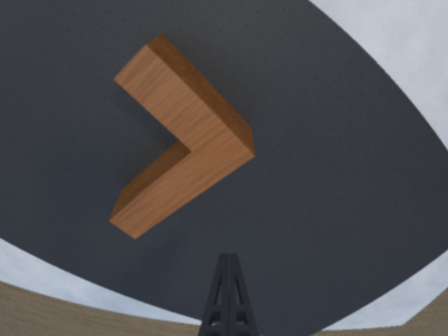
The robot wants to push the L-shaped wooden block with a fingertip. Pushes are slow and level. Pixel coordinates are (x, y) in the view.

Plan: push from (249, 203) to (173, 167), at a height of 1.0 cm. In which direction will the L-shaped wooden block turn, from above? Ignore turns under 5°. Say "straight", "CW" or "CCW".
CW
